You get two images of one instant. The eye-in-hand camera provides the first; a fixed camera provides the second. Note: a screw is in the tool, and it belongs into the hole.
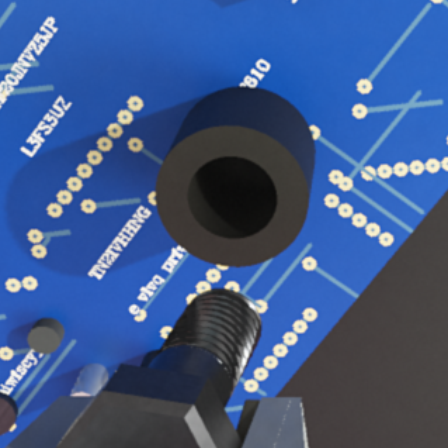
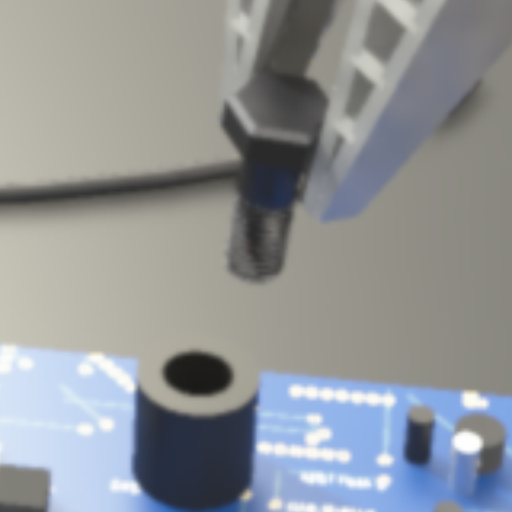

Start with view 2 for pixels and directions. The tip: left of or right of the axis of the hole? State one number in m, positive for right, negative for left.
0.0062
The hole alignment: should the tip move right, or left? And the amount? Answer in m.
Left, 0.0062 m
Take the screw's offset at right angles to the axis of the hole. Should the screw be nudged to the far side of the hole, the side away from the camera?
No
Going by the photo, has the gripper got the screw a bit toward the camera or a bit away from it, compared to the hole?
A bit away from the camera, 4.8 mm.
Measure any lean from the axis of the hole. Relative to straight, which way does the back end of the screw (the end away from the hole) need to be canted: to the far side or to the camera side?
Far side
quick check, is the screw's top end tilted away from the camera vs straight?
no
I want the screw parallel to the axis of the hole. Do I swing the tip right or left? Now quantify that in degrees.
Right, 4.9 deg
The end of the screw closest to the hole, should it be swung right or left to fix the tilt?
It should be swung right.
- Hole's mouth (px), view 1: [232, 198]
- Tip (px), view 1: [224, 322]
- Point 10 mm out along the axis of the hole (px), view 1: [222, 230]
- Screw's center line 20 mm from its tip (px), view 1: [167, 421]
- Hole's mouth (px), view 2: [198, 373]
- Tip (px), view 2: [253, 263]
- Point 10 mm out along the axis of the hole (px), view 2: [201, 313]
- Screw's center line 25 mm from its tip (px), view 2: [280, 118]
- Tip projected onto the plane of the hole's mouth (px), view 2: [246, 354]
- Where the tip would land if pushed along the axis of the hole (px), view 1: [238, 265]
